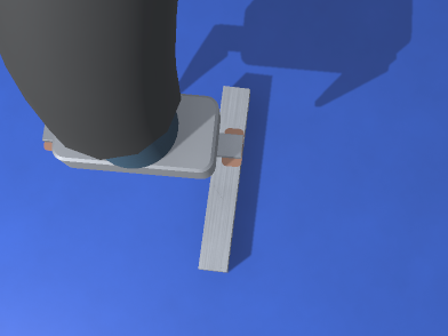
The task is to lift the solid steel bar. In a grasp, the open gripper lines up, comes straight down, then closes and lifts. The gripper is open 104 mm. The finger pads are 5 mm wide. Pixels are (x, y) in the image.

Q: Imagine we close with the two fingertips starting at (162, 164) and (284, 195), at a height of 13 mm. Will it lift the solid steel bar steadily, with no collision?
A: Yes
